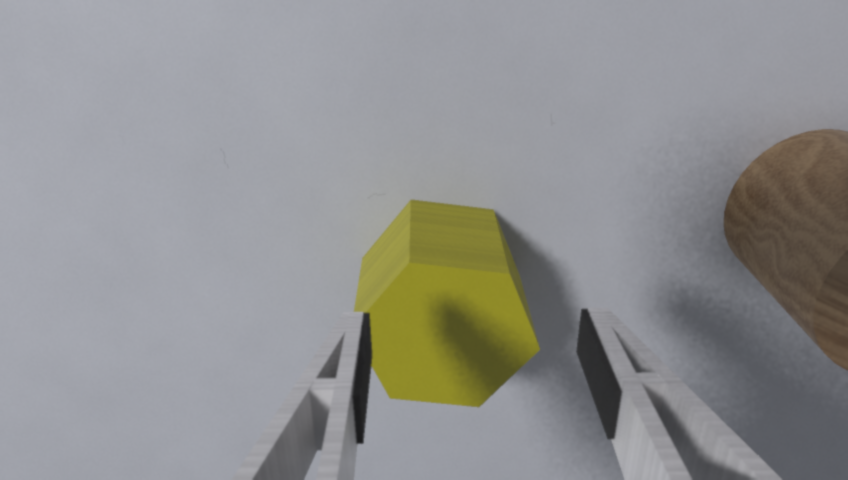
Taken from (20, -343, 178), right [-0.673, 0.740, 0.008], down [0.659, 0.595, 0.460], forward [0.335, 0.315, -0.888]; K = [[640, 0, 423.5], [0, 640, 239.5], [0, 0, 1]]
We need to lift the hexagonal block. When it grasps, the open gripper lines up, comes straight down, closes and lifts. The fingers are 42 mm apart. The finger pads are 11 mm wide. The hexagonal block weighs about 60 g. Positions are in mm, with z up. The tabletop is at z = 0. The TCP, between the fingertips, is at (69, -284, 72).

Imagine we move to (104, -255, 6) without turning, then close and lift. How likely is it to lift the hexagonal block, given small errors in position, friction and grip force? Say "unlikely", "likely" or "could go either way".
could go either way

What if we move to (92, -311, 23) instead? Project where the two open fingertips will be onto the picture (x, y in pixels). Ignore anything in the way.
(250, 221) and (407, 218)

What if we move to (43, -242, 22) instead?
(558, 253) and (709, 250)
